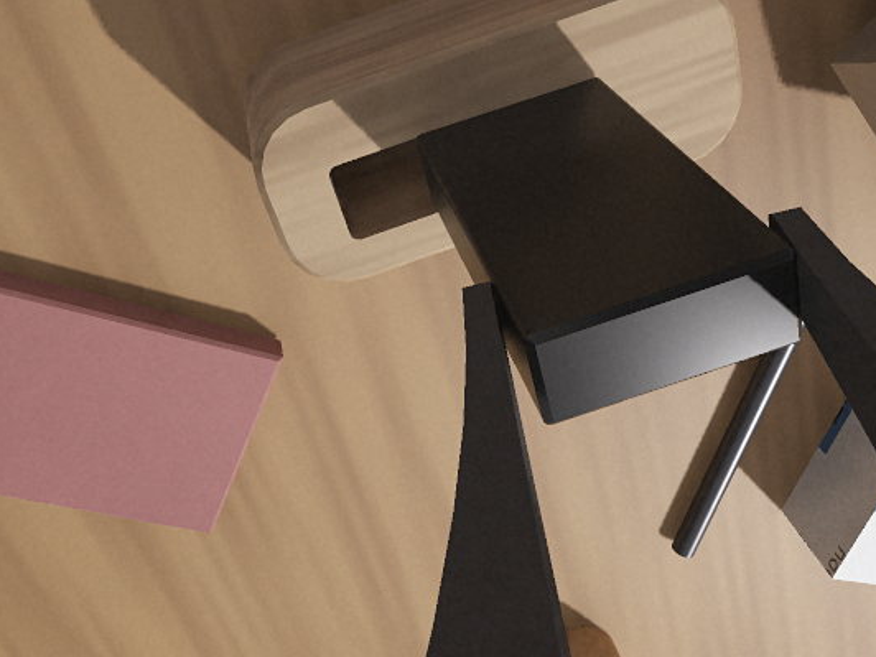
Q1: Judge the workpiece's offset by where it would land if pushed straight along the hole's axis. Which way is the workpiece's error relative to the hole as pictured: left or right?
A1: Right
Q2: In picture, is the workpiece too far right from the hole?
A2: Yes
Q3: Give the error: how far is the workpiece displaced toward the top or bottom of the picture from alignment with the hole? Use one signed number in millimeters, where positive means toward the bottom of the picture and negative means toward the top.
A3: -3.5 mm
